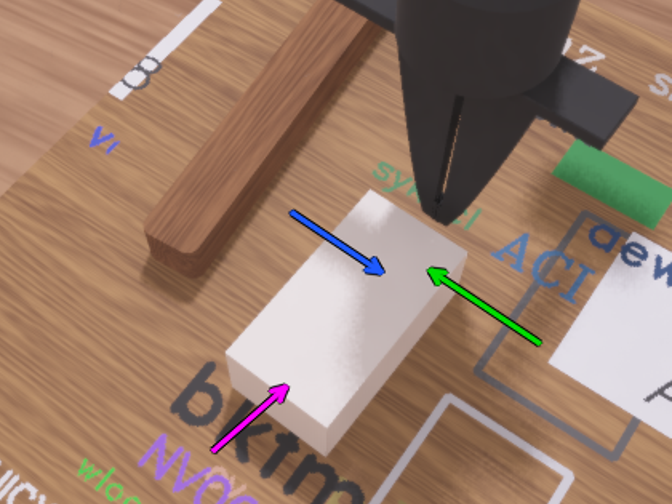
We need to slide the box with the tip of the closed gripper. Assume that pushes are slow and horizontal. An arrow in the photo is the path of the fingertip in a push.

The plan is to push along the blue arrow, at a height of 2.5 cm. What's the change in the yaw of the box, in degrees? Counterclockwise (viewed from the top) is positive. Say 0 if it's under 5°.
-31
